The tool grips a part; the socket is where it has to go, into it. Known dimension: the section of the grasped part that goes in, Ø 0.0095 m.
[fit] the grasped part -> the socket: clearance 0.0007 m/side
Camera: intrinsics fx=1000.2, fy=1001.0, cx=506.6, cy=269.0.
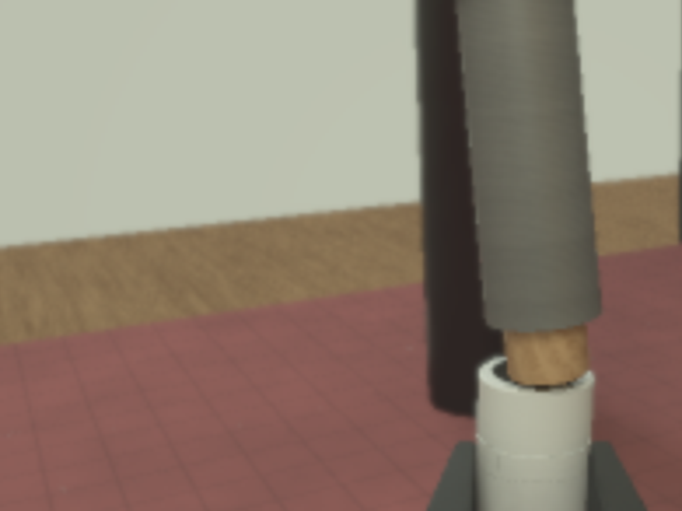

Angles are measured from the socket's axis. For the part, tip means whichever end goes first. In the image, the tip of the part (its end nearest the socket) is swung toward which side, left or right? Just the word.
right

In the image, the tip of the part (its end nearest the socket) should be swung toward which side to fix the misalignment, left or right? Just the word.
left

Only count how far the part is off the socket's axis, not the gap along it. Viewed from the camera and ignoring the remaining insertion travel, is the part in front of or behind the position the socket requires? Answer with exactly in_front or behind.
in_front

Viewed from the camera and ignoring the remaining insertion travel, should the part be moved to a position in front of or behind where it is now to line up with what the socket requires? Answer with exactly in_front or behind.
behind

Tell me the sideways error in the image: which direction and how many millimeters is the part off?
Right, 1.4 mm

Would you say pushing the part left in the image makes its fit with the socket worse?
No

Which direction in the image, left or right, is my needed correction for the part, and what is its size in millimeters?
Left, 1.4 mm
